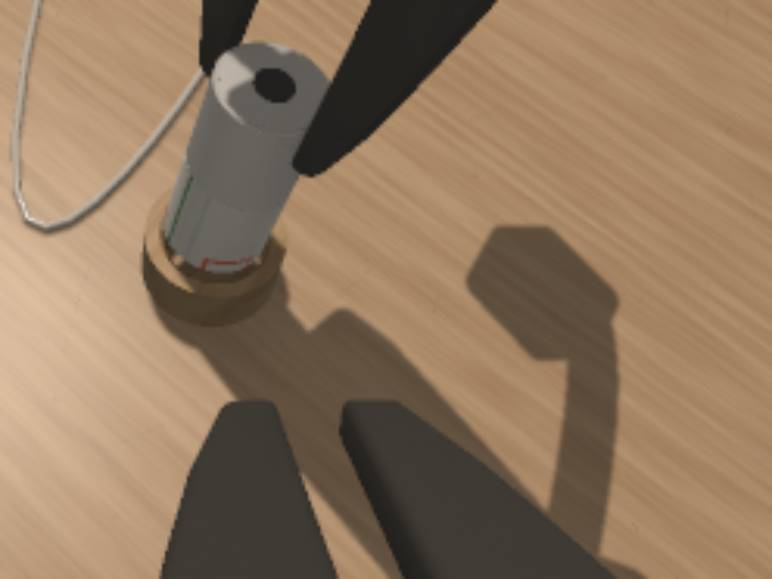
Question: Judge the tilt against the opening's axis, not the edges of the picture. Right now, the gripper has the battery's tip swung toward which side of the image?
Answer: Left

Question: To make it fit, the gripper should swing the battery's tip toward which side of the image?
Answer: Right

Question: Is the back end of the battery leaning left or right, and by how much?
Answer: Right, 7.3°

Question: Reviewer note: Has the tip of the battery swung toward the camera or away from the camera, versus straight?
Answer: The tip has swung 4.8° toward the camera.
